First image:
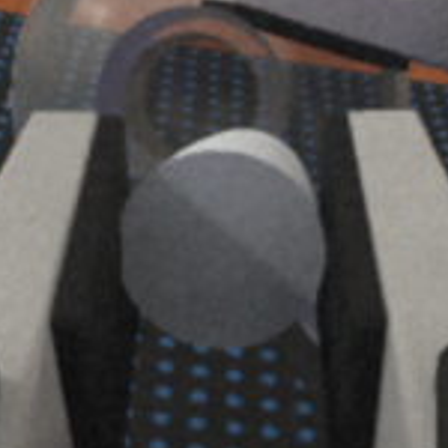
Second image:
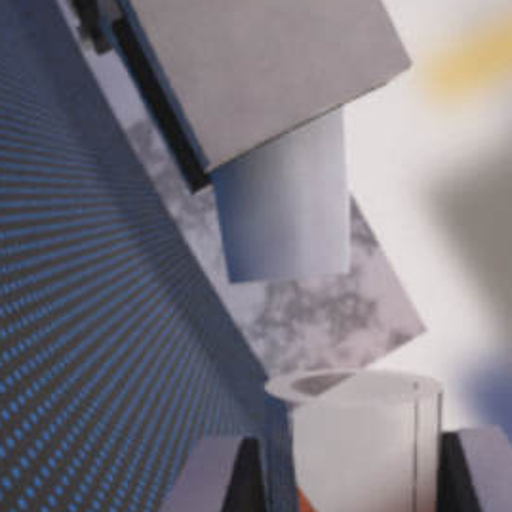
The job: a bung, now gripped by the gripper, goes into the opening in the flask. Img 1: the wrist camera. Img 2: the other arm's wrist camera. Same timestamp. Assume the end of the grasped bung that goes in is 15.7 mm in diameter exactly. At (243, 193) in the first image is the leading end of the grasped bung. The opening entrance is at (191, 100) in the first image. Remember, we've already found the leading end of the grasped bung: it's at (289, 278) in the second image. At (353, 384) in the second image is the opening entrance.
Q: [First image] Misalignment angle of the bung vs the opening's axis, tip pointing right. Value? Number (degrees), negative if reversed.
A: 4
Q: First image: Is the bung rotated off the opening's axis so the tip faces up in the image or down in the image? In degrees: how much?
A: up, 4°
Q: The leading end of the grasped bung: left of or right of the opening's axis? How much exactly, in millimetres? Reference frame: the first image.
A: right, 6 mm
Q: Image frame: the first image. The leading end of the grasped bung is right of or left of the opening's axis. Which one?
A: right
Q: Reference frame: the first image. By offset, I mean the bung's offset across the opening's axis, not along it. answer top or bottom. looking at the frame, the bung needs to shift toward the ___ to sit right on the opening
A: top
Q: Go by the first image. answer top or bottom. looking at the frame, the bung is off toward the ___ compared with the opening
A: bottom
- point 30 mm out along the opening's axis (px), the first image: (173, 107)
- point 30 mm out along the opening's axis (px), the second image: (354, 149)
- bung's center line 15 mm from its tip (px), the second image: (278, 148)
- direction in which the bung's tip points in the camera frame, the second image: [0.10, 1.00, -0.01]
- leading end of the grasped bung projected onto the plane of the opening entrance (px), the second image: (290, 400)
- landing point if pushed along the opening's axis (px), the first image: (243, 180)
